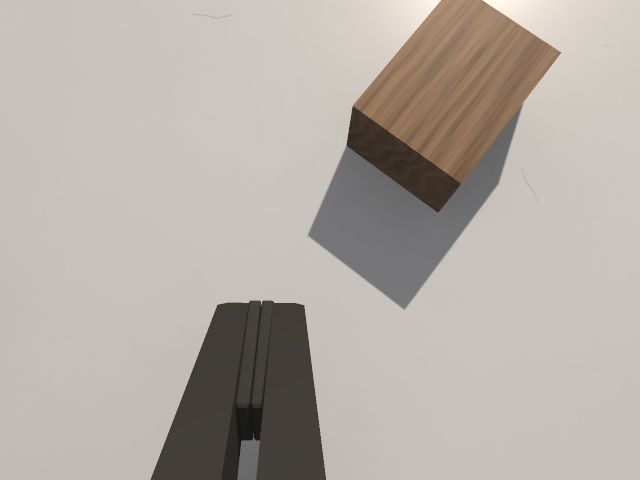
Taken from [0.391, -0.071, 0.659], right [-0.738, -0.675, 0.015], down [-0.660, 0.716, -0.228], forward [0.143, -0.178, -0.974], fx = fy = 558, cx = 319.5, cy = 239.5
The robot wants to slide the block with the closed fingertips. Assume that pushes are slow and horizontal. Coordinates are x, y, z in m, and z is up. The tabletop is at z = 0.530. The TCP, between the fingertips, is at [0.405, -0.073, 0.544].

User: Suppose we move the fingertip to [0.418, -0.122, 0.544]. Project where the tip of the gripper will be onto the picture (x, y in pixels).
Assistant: [372, 115]

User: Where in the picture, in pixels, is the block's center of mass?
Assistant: [446, 102]

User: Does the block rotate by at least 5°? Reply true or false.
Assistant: true

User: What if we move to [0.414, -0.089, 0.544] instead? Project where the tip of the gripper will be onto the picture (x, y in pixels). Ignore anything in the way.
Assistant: [285, 232]

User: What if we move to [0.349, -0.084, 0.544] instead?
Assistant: [511, 469]

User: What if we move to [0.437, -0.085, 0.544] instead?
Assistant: [197, 176]

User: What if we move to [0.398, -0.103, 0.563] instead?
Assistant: [402, 209]

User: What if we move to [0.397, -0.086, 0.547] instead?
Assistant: [338, 291]
